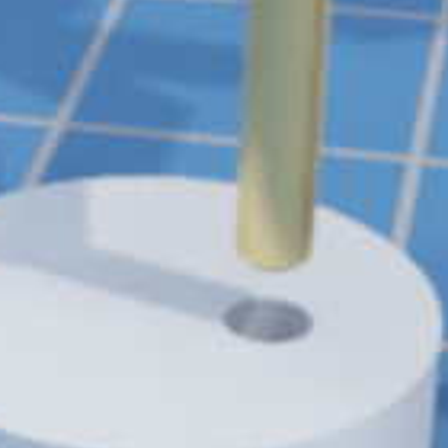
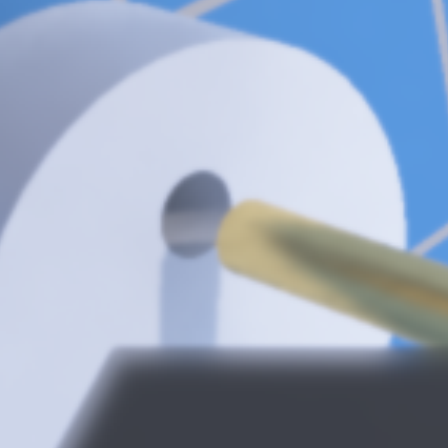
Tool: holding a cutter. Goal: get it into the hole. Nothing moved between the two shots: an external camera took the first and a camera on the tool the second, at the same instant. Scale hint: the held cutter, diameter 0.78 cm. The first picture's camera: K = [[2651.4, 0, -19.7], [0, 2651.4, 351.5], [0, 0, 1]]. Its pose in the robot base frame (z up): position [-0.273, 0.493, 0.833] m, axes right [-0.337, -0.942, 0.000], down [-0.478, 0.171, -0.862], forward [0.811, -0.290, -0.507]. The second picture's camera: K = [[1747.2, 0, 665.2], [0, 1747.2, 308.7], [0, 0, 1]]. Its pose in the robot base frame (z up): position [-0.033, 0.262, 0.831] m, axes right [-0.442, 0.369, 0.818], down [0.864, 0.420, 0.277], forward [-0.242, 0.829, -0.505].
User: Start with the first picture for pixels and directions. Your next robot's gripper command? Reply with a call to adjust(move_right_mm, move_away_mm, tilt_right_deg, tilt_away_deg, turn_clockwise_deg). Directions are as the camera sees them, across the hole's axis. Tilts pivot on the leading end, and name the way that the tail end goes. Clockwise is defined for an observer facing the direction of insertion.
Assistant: adjust(-0.1, -0.5, 0, 0, 0)
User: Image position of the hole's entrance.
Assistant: [268, 320]
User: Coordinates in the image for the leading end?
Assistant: [273, 257]
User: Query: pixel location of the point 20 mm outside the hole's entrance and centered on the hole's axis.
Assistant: [279, 142]
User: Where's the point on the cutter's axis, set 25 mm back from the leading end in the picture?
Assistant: [287, 26]
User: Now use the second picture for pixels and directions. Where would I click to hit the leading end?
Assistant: [241, 234]
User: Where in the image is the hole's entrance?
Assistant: [196, 214]
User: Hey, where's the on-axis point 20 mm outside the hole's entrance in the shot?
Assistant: [339, 267]
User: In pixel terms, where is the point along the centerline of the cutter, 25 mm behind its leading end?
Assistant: [430, 303]
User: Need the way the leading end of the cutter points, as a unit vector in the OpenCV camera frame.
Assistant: [-0.82, -0.28, 0.50]
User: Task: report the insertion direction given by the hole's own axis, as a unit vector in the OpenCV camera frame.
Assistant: [-0.82, -0.28, 0.50]
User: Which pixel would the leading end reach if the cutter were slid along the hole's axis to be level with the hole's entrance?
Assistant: [192, 216]
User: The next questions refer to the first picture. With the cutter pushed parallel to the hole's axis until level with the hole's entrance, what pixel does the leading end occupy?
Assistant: [269, 318]
